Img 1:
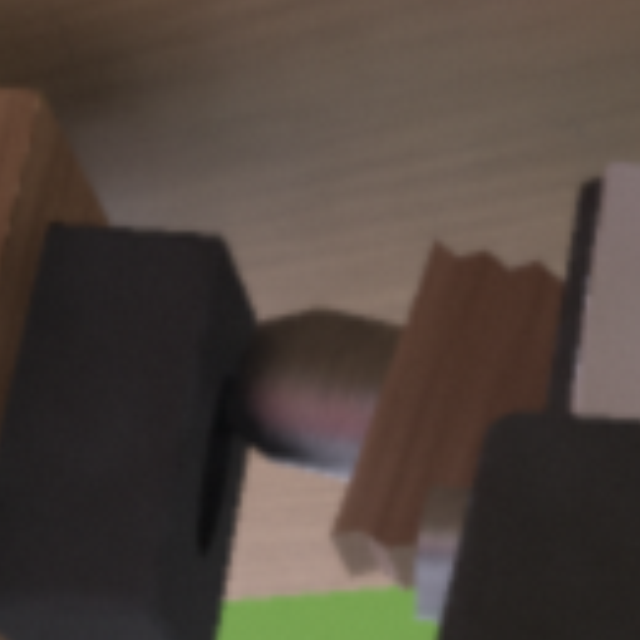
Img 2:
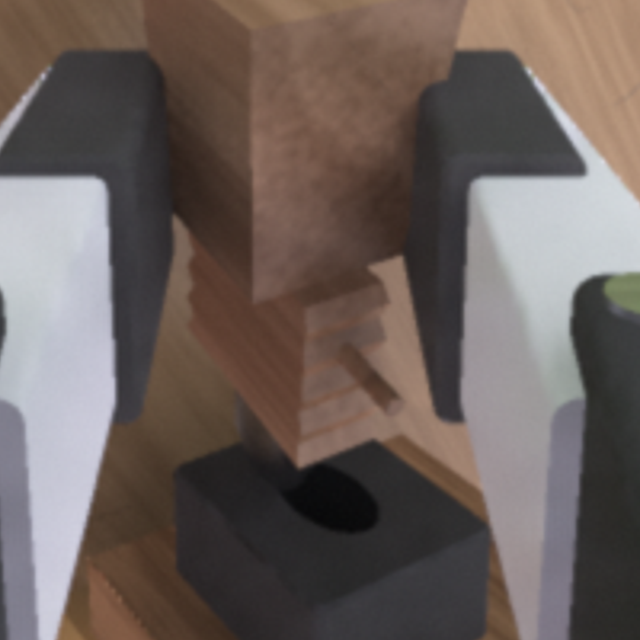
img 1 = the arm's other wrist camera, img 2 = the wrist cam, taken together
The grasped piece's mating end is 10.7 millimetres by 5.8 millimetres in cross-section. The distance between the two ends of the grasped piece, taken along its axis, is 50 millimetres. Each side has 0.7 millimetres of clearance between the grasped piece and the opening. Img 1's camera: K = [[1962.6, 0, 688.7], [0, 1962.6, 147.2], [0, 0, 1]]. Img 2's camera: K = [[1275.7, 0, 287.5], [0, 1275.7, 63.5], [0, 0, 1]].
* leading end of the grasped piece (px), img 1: (247, 372)
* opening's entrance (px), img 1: (217, 461)
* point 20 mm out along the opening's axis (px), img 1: (532, 484)
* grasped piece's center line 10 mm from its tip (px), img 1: (396, 406)
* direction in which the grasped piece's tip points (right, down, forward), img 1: [-0.97, -0.20, 0.13]
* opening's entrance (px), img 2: (326, 495)
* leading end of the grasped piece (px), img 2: (273, 461)
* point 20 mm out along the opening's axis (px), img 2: (328, 291)
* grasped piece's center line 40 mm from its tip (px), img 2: (291, 73)
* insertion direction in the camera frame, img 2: [0.00, 0.96, 0.28]
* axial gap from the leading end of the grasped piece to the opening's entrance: 0.14 cm
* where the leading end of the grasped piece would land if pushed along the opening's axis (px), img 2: (273, 474)
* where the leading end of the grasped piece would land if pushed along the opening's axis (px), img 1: (225, 370)

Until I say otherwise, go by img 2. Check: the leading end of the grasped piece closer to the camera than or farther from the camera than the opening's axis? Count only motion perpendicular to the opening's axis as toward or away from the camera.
farther

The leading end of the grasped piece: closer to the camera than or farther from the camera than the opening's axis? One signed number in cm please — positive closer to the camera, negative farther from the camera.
-0.31

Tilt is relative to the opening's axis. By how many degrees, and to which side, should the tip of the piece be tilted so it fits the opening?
3° to the right

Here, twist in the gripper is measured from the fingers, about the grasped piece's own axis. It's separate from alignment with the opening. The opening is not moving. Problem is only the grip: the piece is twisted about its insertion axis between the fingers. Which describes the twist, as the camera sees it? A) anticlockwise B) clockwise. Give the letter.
A

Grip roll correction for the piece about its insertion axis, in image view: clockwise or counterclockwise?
clockwise

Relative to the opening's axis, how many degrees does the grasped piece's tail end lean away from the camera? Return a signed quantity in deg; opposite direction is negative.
-11

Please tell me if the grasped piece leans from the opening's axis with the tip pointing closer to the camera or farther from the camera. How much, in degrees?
farther, 11°

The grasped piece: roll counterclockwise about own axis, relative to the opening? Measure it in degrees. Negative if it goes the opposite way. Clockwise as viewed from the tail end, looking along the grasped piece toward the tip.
-3

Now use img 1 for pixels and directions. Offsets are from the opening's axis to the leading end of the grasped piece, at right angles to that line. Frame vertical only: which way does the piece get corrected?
Toward the bottom
